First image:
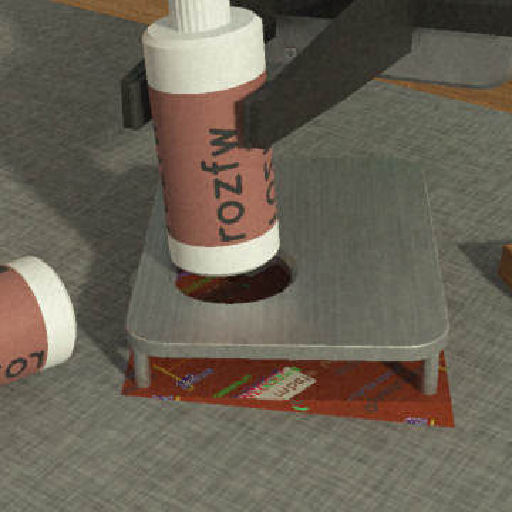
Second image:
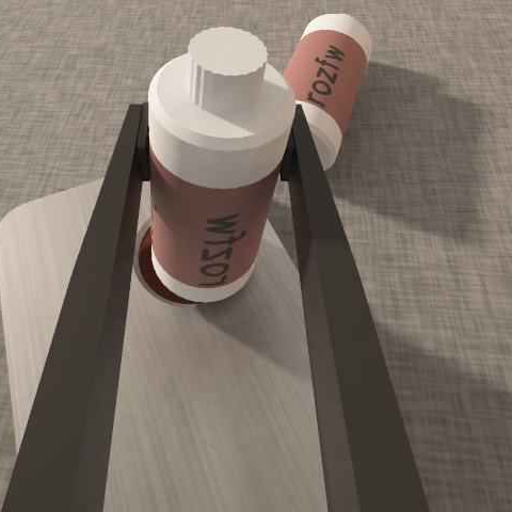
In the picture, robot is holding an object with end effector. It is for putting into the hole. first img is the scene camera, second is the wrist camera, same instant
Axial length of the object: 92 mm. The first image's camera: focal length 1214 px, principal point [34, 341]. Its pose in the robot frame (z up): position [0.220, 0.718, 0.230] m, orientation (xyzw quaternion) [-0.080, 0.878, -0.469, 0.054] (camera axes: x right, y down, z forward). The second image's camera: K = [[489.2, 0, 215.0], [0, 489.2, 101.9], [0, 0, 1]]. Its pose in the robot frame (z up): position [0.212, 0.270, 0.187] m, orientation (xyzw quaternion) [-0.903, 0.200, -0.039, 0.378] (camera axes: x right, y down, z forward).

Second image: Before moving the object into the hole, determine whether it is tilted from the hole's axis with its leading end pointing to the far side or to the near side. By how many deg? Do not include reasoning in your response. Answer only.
0 deg

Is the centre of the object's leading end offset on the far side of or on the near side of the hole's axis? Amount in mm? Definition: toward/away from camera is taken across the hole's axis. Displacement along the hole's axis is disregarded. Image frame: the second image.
near side, 4.3 mm

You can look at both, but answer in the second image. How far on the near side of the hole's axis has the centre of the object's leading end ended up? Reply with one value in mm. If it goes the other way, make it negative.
4.3

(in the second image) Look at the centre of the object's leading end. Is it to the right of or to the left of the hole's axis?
right

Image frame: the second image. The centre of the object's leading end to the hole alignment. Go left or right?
left

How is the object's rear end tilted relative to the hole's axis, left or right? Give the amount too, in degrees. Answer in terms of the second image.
right, 4 deg

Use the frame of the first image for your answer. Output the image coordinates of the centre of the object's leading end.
[225, 253]

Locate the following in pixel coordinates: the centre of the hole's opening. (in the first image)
[232, 270]

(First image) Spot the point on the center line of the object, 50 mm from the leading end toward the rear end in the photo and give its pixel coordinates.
[210, 114]

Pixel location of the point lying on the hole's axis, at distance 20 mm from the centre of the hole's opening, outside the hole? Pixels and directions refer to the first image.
[231, 217]

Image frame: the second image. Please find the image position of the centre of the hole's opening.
[191, 249]

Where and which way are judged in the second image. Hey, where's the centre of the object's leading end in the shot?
[203, 254]

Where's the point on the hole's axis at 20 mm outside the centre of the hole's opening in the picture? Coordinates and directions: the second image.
[189, 218]

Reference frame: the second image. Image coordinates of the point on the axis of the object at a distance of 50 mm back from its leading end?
[214, 165]

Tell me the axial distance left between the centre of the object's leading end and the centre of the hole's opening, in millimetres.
3.4 mm

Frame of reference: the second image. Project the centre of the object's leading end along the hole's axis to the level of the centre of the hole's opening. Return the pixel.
[203, 259]

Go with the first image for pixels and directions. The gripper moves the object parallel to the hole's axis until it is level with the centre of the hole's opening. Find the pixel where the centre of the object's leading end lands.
[225, 262]
